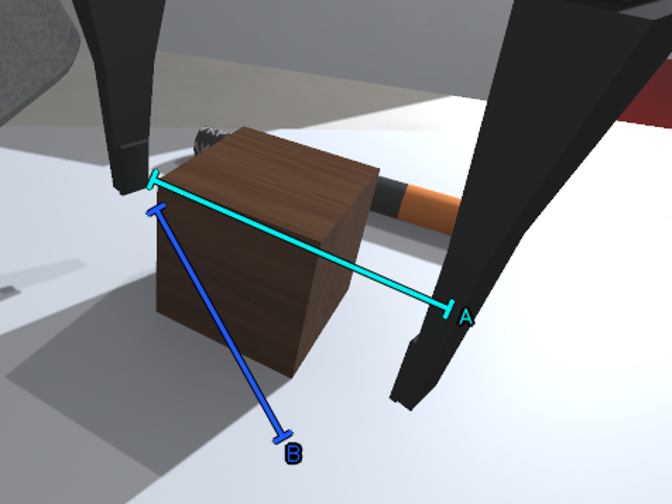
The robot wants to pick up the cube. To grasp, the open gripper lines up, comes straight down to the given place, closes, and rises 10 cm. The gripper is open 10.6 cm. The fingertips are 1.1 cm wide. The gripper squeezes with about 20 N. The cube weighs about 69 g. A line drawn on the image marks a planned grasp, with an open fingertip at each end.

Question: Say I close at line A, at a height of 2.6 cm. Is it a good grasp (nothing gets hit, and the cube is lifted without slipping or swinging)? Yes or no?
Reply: Yes
